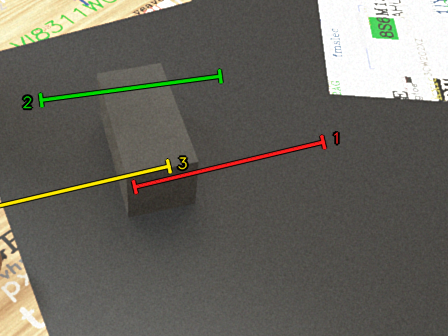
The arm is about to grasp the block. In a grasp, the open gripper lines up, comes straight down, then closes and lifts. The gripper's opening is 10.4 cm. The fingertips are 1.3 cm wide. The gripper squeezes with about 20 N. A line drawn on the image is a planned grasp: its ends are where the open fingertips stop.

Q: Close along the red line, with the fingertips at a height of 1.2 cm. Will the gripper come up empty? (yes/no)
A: yes
